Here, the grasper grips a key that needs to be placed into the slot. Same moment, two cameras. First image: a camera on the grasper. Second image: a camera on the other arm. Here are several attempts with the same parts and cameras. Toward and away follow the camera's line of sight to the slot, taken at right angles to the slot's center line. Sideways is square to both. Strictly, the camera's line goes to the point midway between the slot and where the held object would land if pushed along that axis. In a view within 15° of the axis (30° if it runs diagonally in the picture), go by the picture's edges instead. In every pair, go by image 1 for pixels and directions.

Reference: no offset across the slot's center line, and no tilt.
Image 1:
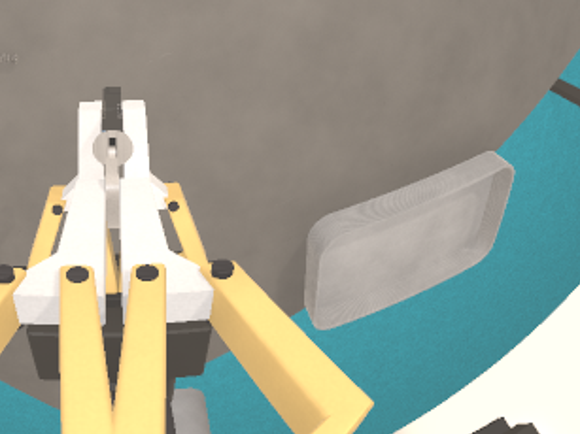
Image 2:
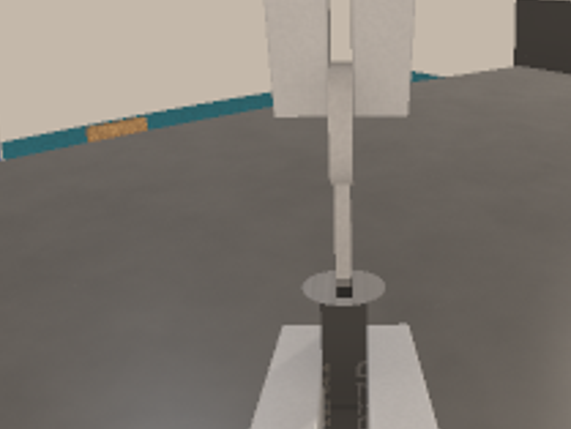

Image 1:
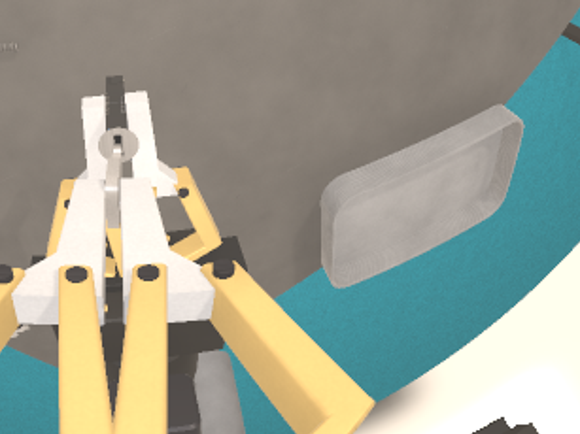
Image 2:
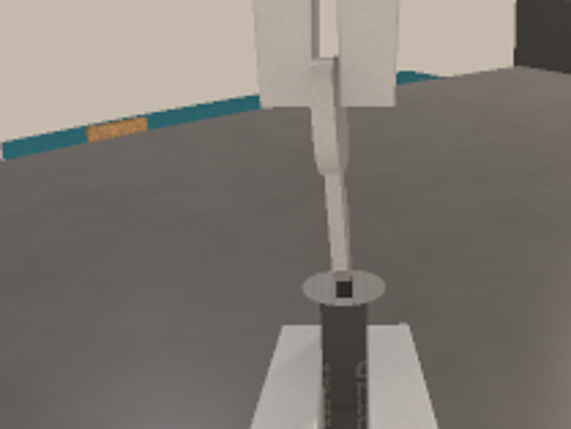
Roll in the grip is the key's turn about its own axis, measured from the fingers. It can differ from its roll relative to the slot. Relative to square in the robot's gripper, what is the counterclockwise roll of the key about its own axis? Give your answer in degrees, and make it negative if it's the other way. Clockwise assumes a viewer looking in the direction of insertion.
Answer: 0
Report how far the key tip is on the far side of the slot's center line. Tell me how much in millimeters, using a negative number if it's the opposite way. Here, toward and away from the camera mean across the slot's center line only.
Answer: 0.1
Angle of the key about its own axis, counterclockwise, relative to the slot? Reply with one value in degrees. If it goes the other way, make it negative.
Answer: -5

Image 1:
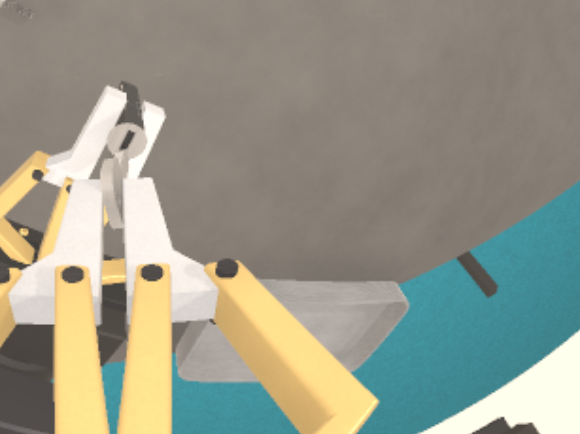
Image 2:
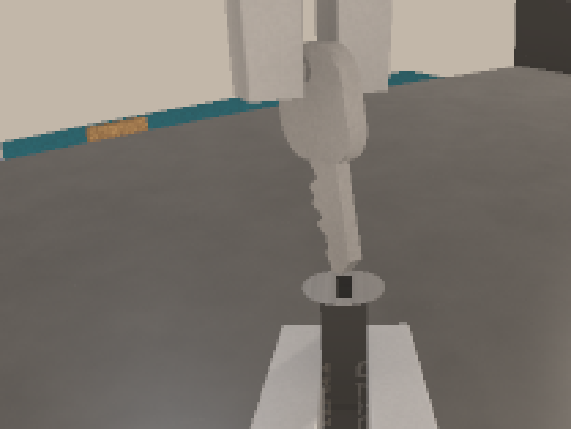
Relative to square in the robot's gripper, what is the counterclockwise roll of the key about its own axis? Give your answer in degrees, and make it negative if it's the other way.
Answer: 12
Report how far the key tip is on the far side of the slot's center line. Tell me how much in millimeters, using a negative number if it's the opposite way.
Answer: 2.3
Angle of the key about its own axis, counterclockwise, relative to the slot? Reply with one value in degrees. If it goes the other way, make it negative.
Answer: 38

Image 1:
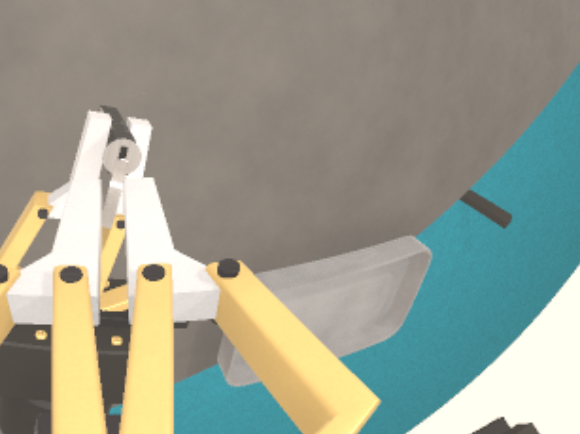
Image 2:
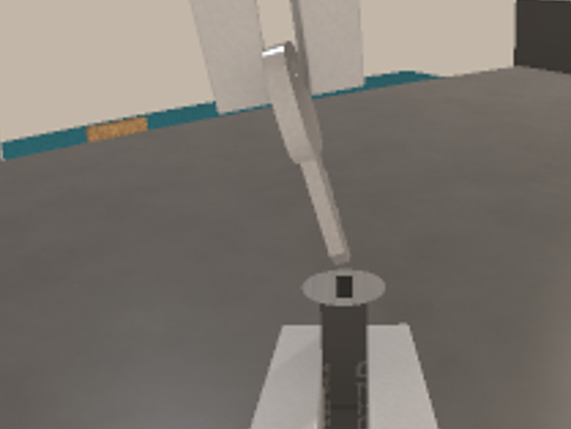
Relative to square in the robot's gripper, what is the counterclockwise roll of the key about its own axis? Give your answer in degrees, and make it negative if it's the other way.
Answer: -15
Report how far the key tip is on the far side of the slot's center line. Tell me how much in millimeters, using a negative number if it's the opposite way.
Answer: -0.1
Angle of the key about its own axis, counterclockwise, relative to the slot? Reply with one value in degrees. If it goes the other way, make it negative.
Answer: -1

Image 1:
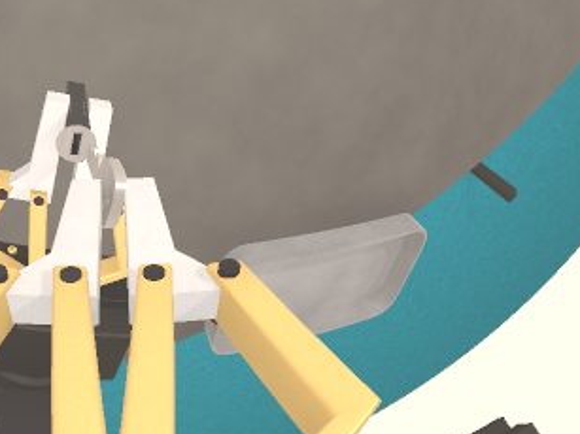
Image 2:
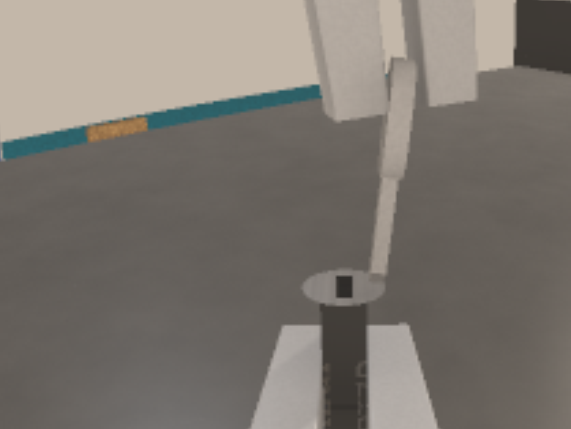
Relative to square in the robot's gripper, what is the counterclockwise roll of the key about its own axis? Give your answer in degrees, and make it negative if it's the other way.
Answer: -16
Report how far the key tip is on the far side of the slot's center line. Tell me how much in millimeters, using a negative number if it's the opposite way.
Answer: 1.6
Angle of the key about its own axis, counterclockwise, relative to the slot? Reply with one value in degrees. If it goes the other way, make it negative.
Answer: -2
